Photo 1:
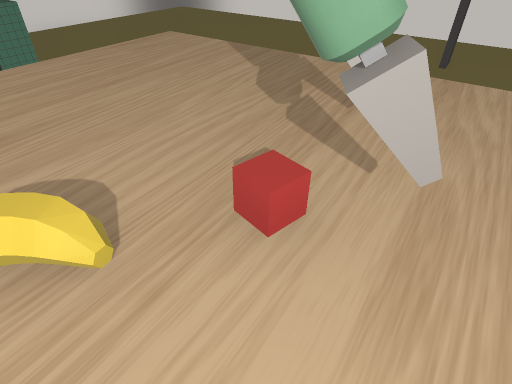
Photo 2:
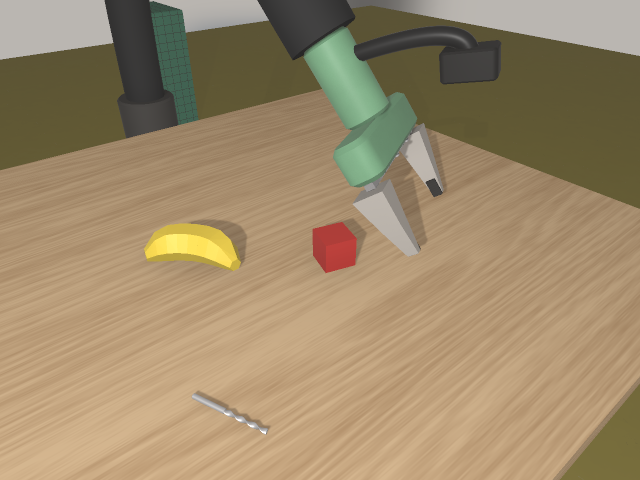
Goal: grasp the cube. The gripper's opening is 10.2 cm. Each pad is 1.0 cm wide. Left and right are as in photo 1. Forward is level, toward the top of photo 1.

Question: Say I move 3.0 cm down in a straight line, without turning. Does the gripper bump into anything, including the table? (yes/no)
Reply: no
